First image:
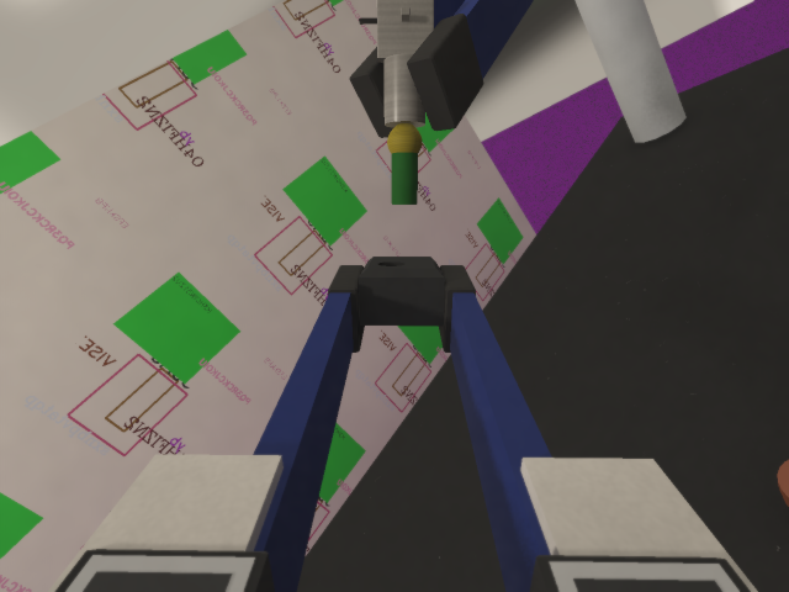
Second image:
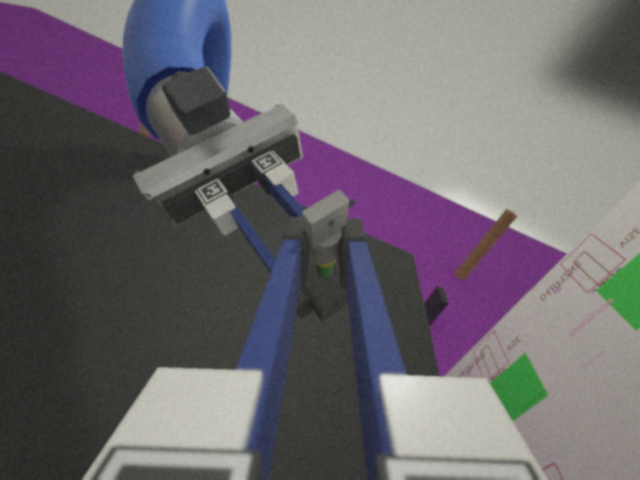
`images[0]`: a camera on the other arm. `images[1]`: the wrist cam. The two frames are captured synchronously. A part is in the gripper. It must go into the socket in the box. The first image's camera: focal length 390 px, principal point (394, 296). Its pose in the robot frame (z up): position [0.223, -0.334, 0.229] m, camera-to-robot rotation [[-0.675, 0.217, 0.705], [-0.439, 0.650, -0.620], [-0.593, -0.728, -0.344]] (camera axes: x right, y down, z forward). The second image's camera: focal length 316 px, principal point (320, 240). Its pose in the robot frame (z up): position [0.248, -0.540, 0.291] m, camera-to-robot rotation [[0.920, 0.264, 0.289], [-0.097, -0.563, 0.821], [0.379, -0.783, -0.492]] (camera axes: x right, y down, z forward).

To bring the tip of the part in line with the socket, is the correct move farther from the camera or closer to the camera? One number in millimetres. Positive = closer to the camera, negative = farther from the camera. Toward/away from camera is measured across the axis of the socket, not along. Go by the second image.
-6.3
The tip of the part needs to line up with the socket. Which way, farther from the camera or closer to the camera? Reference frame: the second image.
Farther
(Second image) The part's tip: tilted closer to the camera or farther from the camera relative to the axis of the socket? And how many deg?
0 degrees
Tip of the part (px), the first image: (404, 204)
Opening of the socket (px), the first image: (391, 263)
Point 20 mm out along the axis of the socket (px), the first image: (391, 194)
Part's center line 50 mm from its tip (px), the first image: (405, 12)
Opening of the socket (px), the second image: (324, 271)
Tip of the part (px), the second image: (324, 270)
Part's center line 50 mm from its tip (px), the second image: (325, 216)
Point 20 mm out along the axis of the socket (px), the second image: (325, 256)
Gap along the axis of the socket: 17.1 mm
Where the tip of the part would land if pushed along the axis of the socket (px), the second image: (324, 282)
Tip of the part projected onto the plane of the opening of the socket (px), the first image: (404, 261)
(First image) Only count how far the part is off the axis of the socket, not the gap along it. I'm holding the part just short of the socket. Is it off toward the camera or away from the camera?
It's off away from the camera.
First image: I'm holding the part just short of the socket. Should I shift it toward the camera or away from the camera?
I should shift it toward the camera.
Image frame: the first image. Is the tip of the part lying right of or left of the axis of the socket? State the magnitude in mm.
Right, 3.9 mm
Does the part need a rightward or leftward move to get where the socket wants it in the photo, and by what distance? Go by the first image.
Leftward, 3.9 mm
